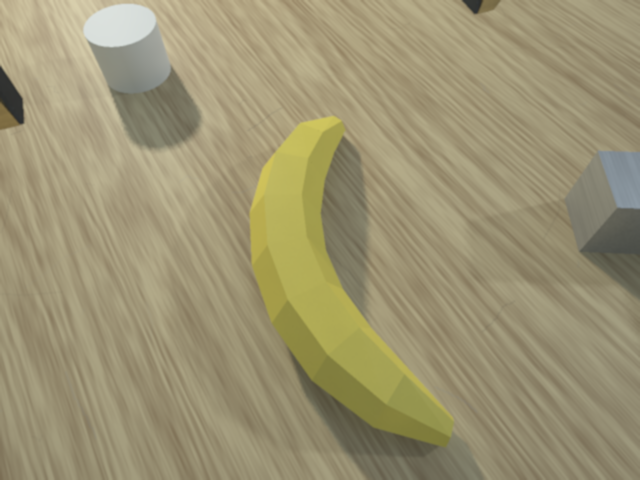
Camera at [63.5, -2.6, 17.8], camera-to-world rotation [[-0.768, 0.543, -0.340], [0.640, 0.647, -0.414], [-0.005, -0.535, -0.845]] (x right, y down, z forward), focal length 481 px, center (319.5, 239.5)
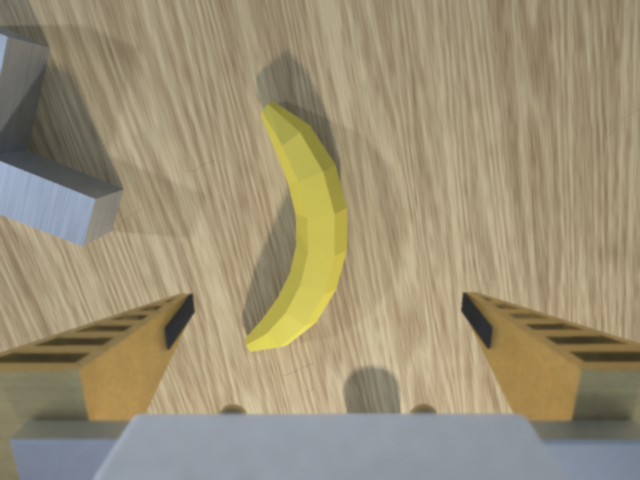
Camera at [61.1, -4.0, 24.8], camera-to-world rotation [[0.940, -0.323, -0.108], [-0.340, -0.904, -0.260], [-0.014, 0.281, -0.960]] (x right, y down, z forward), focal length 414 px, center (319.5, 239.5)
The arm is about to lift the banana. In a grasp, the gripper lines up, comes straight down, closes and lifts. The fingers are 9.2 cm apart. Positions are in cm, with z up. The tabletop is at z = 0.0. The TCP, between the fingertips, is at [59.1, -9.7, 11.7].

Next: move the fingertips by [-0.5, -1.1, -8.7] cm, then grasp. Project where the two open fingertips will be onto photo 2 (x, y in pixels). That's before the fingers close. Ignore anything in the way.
[242, 256] and [408, 255]

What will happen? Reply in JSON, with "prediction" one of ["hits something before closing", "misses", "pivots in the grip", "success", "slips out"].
{"prediction": "misses"}

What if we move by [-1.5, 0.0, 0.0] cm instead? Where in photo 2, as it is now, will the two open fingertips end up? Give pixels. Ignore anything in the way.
[156, 315] and [420, 314]

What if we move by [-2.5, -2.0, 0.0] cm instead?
[154, 371] and [407, 370]

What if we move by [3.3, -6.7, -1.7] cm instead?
[344, 399] and [566, 399]

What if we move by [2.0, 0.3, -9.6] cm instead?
[276, 214] and [440, 213]

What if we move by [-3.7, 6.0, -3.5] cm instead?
[73, 164] and [304, 162]

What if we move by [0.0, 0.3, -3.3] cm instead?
[215, 263] and [435, 262]

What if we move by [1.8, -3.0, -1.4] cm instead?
[278, 338] and [515, 338]

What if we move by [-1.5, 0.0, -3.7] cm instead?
[188, 277] and [400, 276]
